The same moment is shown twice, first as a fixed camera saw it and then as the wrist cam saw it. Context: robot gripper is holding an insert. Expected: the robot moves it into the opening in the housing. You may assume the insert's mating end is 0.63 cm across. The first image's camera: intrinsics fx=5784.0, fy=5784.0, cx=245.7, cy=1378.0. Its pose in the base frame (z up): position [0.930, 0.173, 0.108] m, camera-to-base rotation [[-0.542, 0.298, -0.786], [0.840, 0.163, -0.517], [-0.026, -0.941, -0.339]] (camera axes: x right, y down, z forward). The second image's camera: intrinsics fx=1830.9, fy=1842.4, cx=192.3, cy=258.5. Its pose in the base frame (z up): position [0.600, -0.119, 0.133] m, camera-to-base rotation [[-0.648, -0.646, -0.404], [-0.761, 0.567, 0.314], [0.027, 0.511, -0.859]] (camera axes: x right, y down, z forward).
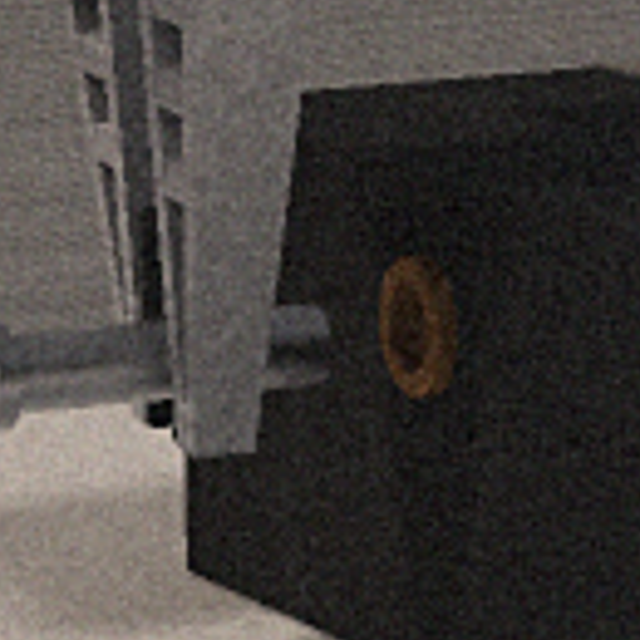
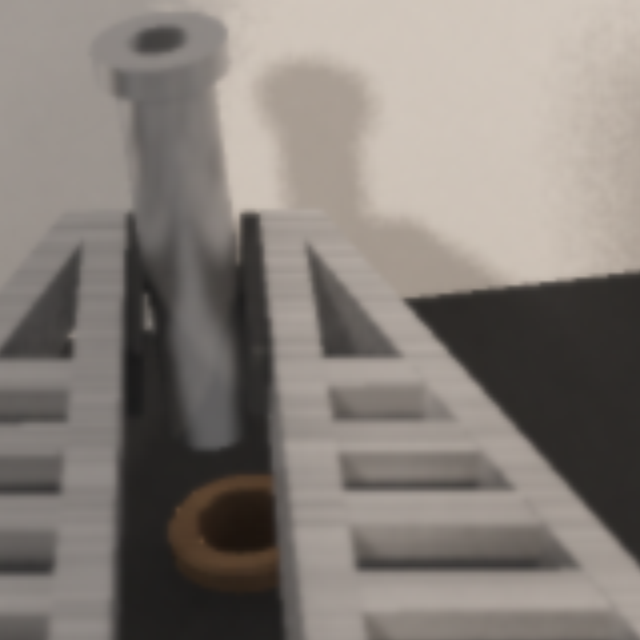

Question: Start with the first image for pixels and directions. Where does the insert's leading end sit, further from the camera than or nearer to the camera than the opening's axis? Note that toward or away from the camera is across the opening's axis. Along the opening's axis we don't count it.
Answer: nearer

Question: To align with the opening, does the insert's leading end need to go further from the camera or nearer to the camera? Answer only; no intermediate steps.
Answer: further
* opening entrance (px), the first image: (406, 327)
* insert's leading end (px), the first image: (315, 343)
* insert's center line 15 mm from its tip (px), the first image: (142, 361)
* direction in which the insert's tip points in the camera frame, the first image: [0.91, -0.16, 0.37]
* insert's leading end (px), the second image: (213, 421)
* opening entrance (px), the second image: (246, 519)
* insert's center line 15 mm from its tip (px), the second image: (186, 234)
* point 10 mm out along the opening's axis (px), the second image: (230, 405)
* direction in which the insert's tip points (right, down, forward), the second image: [0.12, 0.85, 0.51]
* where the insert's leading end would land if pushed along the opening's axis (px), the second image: (227, 518)
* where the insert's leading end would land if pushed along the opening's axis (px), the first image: (413, 333)
